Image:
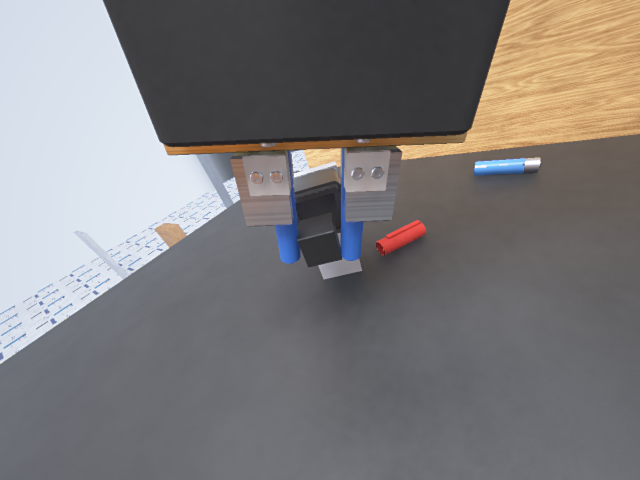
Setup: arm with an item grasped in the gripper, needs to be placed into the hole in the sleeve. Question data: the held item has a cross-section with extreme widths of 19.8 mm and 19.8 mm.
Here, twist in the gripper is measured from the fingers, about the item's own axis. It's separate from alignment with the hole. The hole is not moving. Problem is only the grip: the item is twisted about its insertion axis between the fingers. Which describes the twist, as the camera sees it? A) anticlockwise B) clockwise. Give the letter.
A

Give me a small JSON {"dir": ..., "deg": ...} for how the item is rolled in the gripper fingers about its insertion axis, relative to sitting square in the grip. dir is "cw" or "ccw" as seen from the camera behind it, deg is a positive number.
{"dir": "ccw", "deg": 14}
